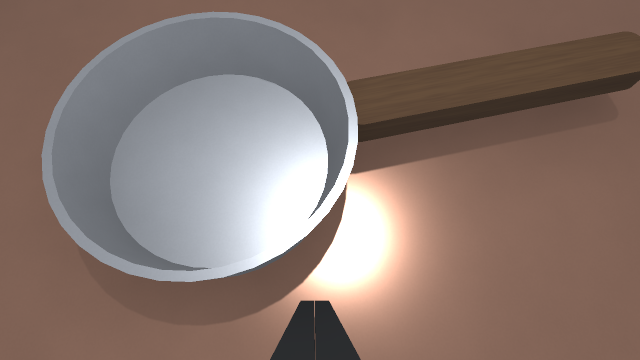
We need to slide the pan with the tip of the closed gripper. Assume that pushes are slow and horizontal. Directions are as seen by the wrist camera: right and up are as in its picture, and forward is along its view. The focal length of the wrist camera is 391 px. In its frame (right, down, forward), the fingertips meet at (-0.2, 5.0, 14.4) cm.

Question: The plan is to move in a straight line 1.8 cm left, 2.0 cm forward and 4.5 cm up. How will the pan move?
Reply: It slides along with almost no turn.

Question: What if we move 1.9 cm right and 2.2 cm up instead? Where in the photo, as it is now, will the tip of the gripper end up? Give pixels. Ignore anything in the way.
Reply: (365, 256)

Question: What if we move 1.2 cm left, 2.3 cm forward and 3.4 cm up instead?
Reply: (287, 217)

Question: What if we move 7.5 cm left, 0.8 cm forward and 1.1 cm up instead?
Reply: (122, 279)
